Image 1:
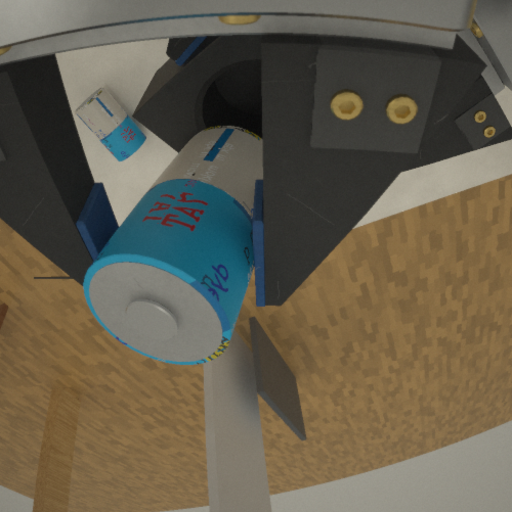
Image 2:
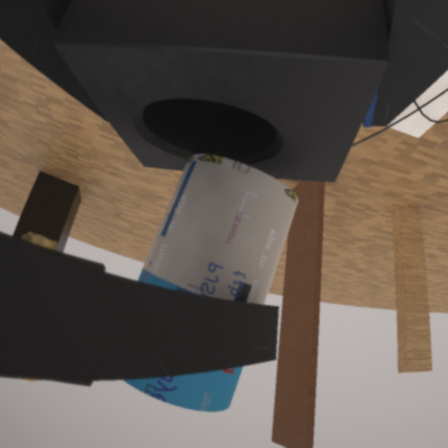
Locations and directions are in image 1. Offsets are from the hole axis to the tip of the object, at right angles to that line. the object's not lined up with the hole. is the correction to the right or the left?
to the right
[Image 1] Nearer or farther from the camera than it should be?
farther
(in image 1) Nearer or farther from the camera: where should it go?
nearer
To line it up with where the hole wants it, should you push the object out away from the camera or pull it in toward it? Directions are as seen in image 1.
Pull in
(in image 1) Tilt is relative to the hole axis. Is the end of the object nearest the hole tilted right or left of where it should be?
right
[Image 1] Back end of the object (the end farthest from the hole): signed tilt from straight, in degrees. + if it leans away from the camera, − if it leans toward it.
-10°
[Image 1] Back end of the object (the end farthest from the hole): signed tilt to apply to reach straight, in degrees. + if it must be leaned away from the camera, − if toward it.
10°
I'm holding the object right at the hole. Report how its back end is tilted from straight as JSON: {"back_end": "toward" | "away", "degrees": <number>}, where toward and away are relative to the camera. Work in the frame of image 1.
{"back_end": "toward", "degrees": 10}
